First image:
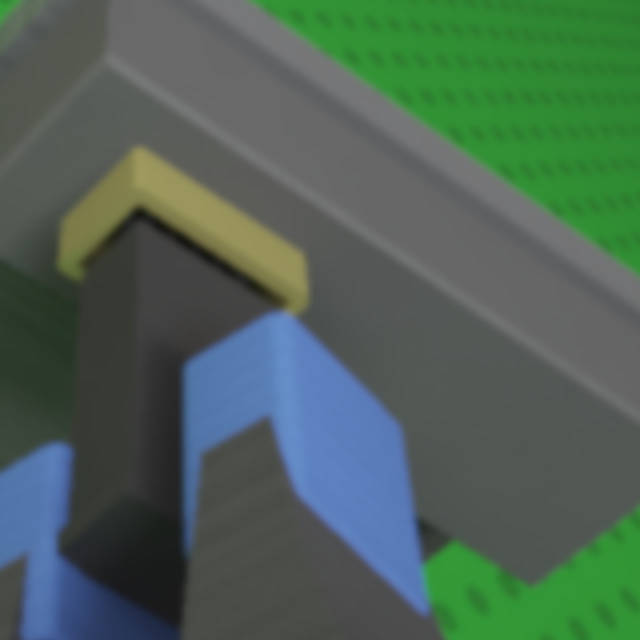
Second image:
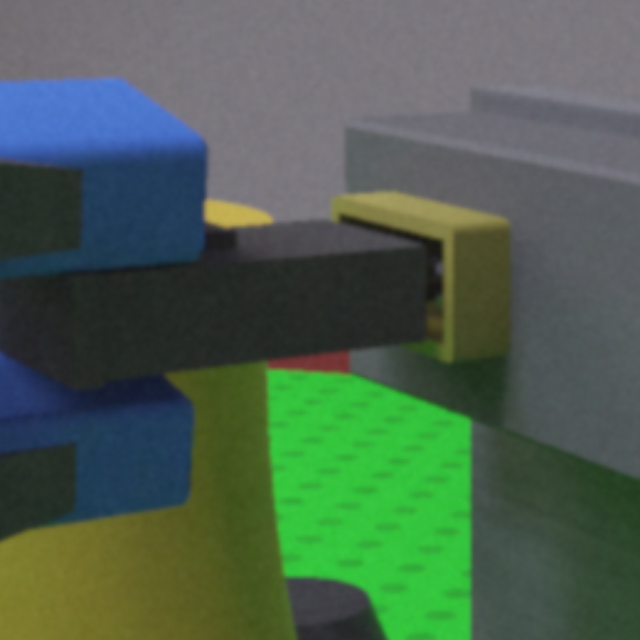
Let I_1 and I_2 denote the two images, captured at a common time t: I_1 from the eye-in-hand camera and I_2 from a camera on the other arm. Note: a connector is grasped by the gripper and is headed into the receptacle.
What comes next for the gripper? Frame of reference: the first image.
It's lined up and straight, so slide it straight in.

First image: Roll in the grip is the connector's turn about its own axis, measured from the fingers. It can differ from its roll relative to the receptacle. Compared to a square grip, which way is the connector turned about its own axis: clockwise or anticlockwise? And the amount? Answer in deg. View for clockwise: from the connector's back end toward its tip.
Anticlockwise, 13 deg
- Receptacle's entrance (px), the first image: [184, 283]
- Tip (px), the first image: [184, 292]
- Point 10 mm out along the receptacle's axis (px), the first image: [185, 368]
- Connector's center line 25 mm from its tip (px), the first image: [186, 531]
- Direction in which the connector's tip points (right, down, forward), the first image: [0.00, -0.48, 0.88]
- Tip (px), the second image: [377, 278]
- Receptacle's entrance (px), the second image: [390, 276]
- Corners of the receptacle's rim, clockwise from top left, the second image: [338, 212], [444, 239], [444, 345], [340, 310]
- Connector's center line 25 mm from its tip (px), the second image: [83, 307]
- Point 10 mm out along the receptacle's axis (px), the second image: [279, 287]
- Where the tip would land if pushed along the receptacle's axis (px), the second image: [390, 277]
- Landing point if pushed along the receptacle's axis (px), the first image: [184, 283]
